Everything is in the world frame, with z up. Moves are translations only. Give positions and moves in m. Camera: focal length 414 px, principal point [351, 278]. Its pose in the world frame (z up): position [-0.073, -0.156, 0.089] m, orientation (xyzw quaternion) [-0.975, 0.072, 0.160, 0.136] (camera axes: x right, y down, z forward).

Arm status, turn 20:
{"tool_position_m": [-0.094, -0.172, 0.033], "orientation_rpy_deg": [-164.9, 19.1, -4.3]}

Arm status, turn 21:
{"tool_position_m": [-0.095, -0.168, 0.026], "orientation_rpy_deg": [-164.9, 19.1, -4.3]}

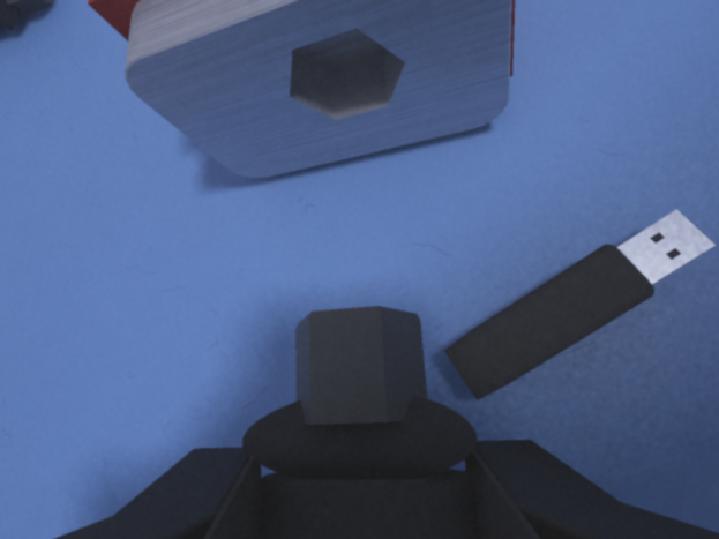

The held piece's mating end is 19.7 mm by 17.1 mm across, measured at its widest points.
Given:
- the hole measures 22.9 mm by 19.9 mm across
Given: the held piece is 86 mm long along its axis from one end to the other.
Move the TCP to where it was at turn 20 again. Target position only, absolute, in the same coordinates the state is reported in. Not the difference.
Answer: [-0.094, -0.172, 0.033]

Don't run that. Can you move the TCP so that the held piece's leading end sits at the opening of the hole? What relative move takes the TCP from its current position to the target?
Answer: [0.002, 0.045, 0.000]

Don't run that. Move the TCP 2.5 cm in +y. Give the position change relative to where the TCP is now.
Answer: [0.000, 0.025, 0.000]
